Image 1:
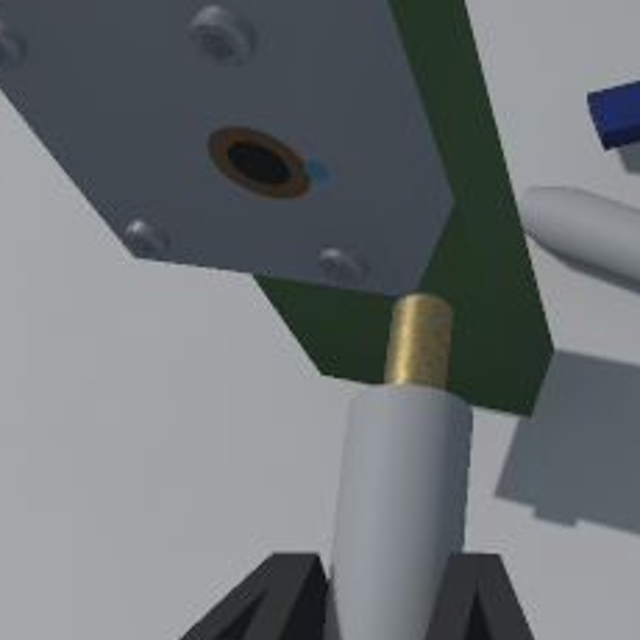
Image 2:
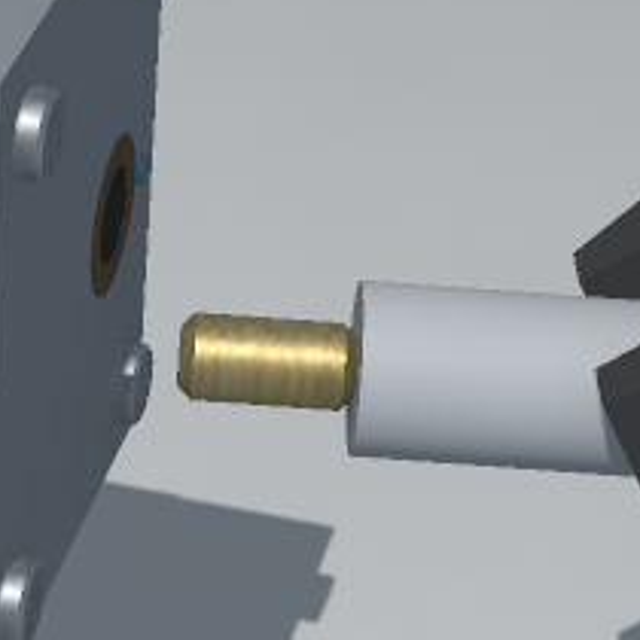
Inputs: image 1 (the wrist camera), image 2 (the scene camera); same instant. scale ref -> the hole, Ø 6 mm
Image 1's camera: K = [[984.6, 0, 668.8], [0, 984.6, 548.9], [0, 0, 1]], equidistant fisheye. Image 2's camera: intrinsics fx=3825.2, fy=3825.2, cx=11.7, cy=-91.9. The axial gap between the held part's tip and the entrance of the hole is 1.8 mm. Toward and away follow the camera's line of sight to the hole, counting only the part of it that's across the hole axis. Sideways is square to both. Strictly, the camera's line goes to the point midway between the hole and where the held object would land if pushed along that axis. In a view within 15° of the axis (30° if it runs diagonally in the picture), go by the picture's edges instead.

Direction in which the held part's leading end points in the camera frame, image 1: [0.00, -0.96, 0.29]
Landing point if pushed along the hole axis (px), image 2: (151, 349)
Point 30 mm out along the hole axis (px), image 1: (102, 491)
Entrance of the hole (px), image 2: (113, 214)
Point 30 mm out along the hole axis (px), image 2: (626, 305)

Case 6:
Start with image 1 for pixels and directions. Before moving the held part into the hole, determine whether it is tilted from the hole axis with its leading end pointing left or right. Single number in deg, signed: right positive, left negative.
-12
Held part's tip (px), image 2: (179, 355)
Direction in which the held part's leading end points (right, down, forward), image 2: [-1.00, -0.07, 0.02]

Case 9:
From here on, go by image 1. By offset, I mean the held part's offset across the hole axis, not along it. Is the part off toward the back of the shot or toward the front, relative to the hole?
Toward the back

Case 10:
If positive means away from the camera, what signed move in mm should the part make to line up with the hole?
-7.4 mm

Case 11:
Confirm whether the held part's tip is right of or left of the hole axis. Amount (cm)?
Right, 1.88 cm

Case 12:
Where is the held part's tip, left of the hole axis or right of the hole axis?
Right
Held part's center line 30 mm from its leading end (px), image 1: (392, 626)
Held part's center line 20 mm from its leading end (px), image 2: (498, 378)
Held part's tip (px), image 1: (424, 303)
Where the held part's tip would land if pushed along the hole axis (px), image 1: (431, 286)
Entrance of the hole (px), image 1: (258, 163)
